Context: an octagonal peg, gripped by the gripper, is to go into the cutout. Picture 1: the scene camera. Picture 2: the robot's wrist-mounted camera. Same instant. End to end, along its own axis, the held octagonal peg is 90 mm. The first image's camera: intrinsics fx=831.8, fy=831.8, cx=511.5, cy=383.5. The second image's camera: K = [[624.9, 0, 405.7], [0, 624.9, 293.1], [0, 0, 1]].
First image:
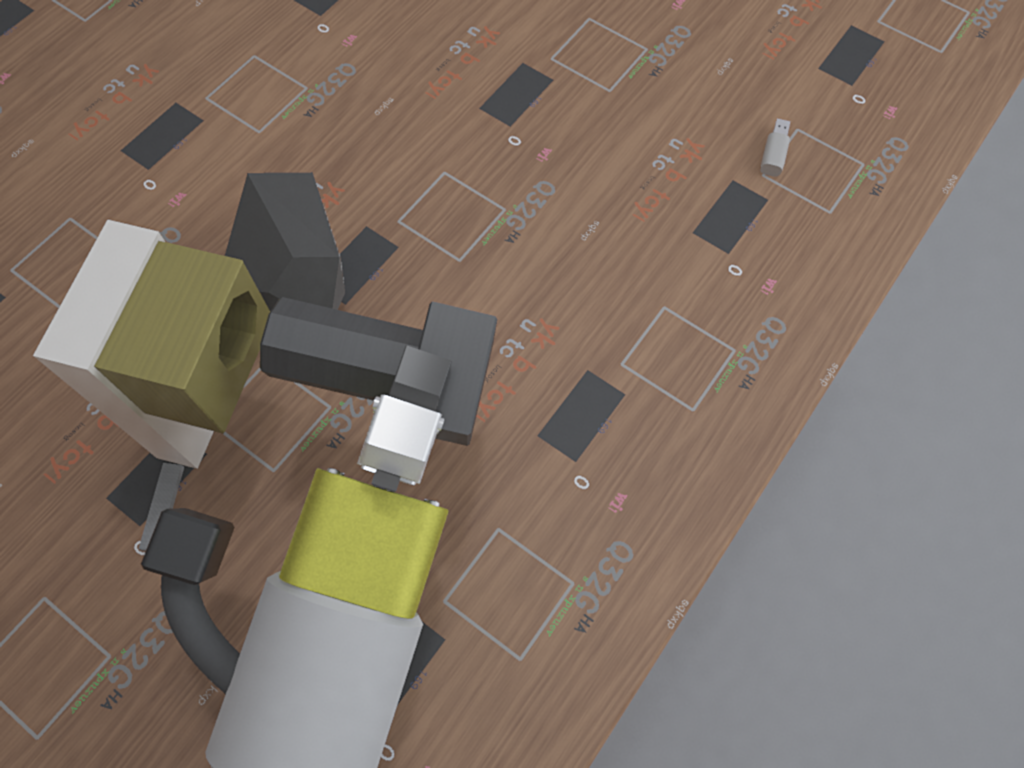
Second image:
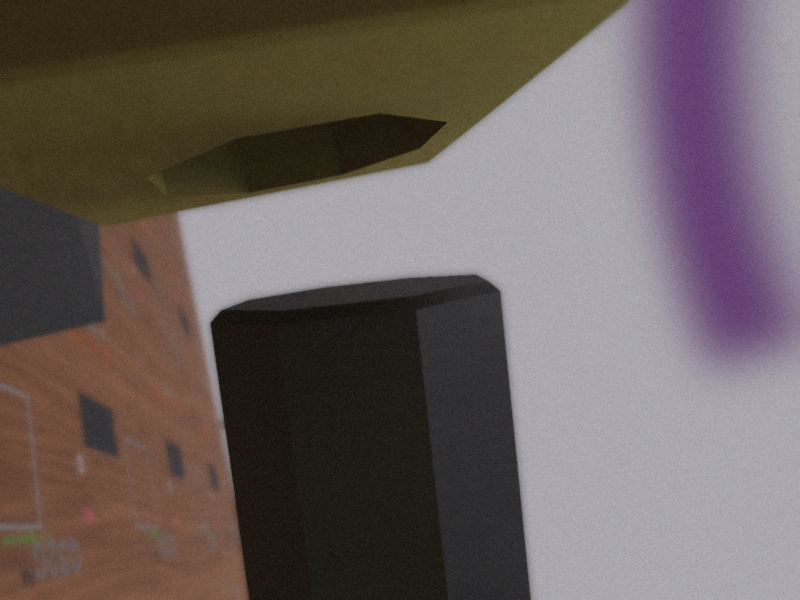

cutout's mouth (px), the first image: [238, 330]
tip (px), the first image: [272, 336]
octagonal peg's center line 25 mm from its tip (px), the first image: [331, 350]
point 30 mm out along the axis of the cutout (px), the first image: [305, 347]
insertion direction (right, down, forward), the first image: [-0.97, -0.24, 0.10]
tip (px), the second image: [358, 290]
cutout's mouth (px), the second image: [301, 161]
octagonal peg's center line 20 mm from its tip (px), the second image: [377, 453]
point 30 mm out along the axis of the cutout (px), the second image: [359, 409]
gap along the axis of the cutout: 16 mm
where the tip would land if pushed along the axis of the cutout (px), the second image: [327, 156]
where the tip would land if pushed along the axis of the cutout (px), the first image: [236, 327]
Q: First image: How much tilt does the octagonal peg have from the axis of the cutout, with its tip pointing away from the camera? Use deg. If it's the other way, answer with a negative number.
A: -6.6
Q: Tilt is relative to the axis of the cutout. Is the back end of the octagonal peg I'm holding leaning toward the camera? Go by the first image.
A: No.
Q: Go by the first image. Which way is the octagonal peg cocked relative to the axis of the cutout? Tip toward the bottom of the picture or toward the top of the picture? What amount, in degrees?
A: 0.7 degrees down
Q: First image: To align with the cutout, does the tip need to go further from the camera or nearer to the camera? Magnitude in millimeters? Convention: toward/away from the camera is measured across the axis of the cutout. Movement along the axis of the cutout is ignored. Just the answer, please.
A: 3 mm further
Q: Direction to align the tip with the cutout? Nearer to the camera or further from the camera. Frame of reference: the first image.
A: further
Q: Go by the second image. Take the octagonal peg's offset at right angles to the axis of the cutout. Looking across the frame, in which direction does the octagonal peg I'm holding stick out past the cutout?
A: To the right.
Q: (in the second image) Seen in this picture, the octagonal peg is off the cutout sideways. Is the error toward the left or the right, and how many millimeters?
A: Toward the right, 3 mm
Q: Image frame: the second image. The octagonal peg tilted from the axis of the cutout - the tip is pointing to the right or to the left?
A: right
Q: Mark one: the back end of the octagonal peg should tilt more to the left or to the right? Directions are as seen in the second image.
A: right
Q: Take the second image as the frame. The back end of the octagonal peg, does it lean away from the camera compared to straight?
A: Yes
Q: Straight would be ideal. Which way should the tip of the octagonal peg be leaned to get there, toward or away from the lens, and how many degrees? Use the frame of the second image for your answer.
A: Away from the lens, 2.5°
